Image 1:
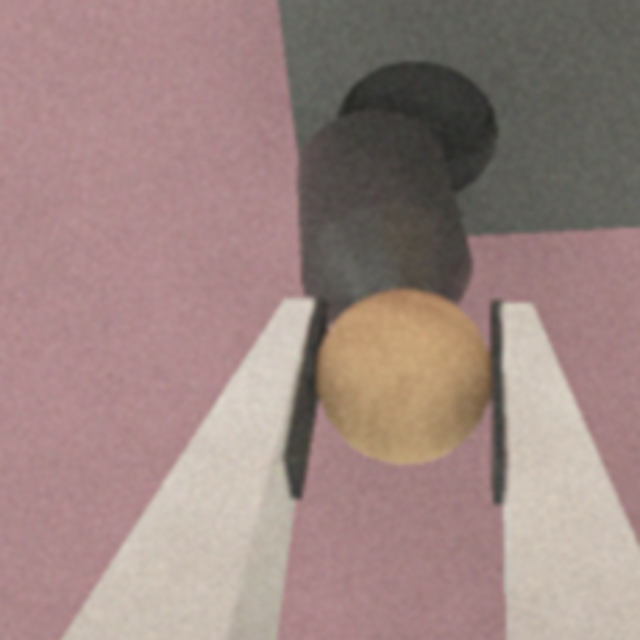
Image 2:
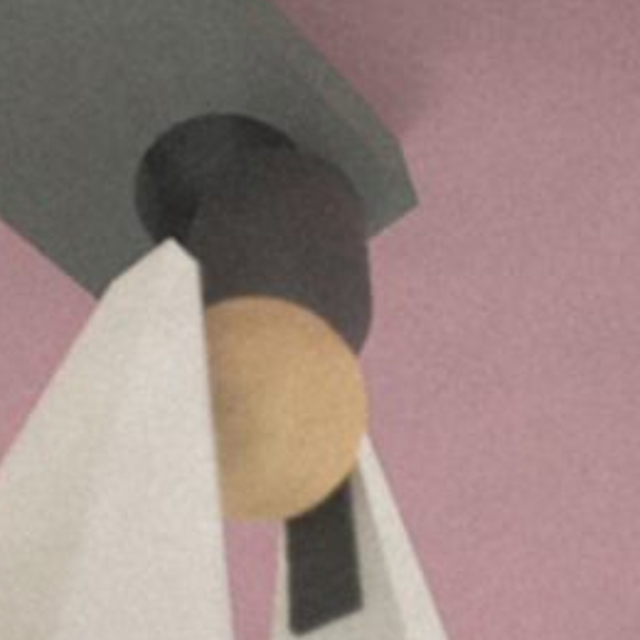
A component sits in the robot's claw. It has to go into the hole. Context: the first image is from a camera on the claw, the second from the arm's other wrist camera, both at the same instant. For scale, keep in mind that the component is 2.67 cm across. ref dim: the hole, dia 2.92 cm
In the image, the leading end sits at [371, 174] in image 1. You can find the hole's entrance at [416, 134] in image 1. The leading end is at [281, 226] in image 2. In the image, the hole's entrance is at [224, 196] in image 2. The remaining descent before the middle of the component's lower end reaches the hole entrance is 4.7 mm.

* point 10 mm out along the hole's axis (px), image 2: [221, 227]
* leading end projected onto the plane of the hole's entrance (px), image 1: [372, 160]
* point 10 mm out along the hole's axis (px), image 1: [414, 163]
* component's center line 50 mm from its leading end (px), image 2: [255, 404]

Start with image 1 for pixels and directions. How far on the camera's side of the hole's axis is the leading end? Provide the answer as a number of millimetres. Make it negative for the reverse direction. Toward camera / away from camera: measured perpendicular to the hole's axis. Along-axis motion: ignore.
-6.2

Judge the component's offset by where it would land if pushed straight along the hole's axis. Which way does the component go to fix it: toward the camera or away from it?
Toward the camera, 6.2 mm.
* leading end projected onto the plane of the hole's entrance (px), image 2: [281, 211]
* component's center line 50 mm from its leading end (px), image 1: [403, 371]

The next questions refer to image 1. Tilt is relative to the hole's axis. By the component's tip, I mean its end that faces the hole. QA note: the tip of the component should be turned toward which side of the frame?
Right

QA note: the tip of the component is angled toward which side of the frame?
Left

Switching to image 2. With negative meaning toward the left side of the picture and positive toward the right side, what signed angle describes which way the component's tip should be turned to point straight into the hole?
-5°
